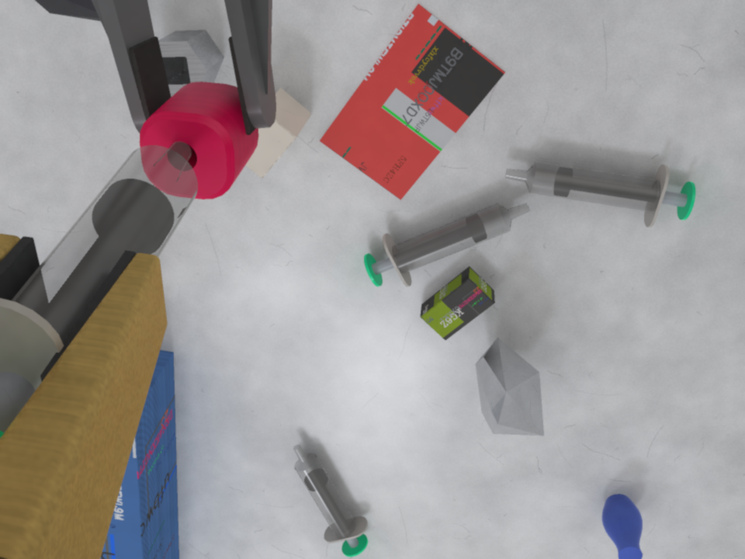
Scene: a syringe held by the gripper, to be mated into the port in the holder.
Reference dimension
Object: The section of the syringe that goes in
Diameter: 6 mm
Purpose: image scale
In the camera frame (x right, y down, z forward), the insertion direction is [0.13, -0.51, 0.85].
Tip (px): (181, 150)
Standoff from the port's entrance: 0.4 mm
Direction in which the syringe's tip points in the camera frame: [0.14, -0.60, 0.79]
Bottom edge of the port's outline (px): (184, 171)
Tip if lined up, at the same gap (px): (181, 157)
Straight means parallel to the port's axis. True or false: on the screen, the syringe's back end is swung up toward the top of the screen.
False
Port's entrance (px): (182, 156)
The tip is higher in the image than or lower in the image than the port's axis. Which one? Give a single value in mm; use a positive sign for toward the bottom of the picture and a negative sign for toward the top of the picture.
-1.7
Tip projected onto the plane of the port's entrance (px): (181, 150)
